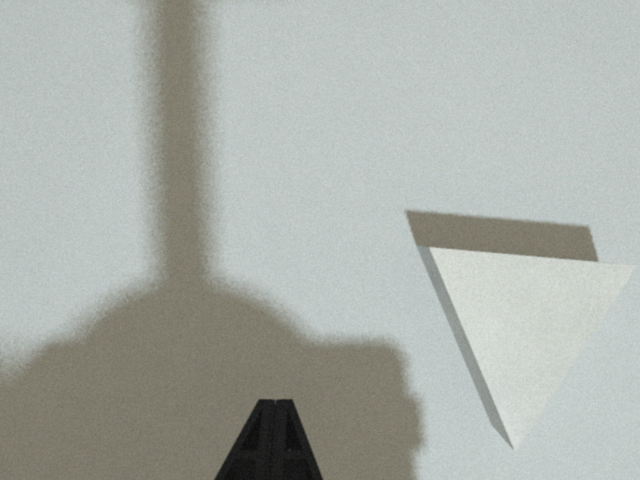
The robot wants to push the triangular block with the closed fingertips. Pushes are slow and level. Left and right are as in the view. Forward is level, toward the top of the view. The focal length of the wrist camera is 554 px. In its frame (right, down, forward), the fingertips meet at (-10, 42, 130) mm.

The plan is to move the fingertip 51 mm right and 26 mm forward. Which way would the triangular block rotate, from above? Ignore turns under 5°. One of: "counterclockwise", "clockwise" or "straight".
clockwise
